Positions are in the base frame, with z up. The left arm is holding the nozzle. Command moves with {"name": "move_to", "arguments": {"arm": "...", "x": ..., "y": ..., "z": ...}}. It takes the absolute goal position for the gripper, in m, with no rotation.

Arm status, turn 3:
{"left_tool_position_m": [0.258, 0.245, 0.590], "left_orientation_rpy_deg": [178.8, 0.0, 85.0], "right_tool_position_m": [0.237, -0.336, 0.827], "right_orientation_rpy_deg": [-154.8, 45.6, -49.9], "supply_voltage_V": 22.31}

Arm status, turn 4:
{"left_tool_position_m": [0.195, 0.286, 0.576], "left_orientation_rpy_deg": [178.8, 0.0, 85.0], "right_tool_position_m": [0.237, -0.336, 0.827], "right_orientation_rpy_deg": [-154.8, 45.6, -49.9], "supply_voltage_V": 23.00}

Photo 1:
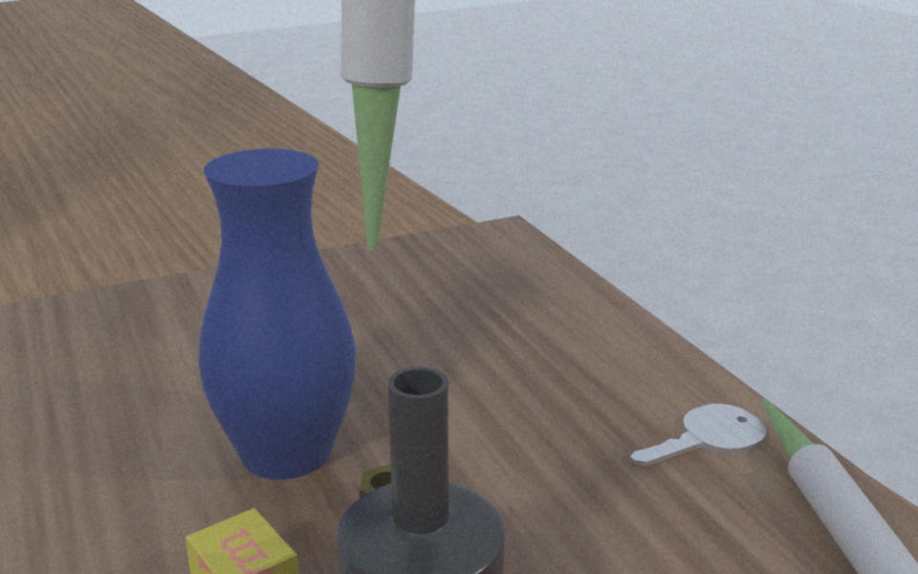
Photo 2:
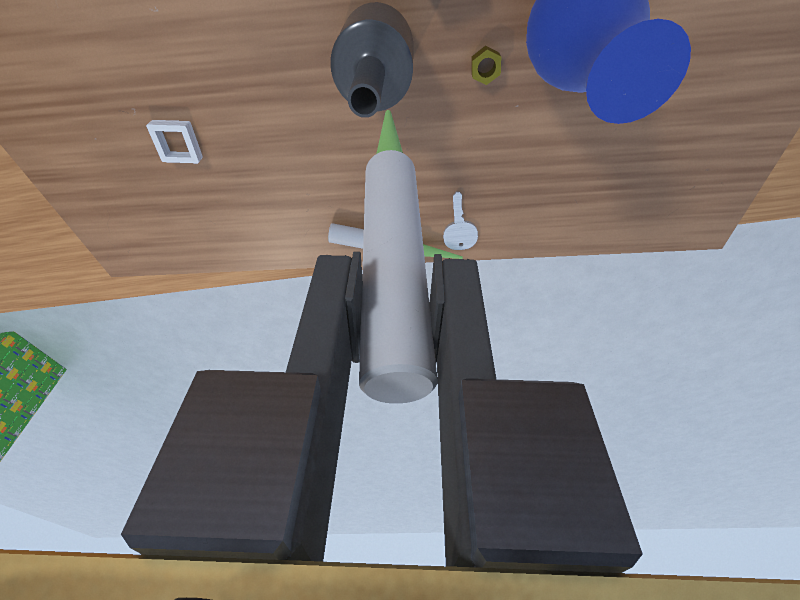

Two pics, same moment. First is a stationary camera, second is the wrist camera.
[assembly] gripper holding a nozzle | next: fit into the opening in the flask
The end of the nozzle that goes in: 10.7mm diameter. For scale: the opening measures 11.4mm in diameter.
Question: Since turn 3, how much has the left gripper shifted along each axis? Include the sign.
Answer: [-0.063, 0.041, -0.014]
